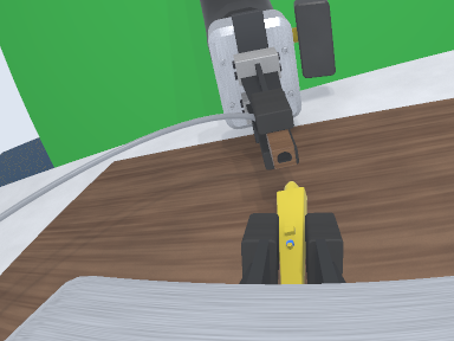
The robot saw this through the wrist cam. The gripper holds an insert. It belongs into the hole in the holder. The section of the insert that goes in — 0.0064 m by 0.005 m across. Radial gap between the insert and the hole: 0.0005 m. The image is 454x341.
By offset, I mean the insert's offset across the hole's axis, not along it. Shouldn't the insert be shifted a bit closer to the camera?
Yes
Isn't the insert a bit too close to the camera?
No
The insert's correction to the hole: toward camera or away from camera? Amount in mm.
Toward camera, 1.8 mm.
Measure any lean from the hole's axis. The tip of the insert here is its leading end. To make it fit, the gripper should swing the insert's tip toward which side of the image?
Left
